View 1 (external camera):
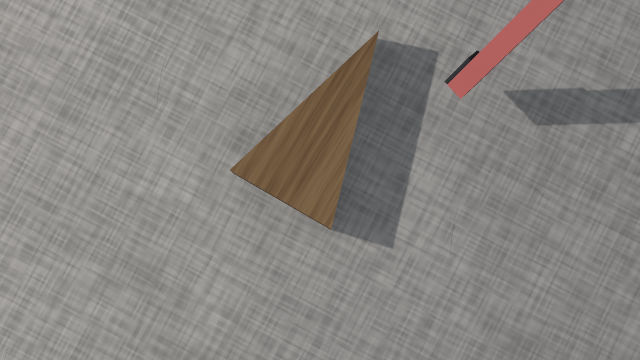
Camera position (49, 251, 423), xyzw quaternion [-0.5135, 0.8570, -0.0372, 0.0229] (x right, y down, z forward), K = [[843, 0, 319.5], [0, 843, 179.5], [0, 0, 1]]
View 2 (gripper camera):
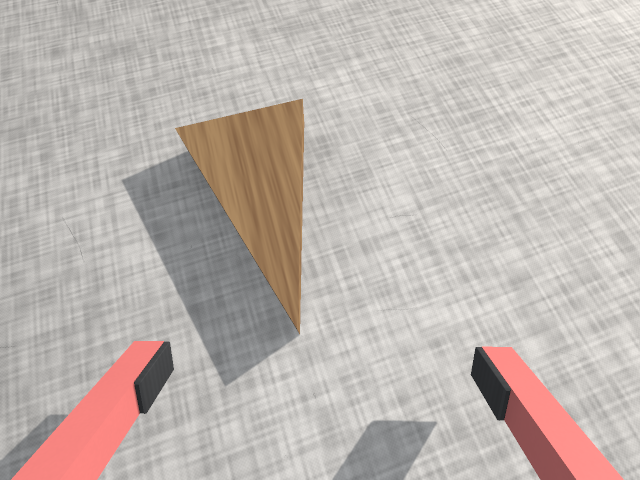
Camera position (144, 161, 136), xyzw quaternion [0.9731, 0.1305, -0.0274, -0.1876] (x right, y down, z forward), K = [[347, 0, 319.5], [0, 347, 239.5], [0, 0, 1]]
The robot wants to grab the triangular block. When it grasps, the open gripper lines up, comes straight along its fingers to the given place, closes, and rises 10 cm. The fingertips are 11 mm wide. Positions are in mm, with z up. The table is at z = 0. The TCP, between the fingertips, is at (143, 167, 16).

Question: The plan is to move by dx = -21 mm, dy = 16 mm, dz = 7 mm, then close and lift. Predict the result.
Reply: A finger catches its edge, and pushes it aside.
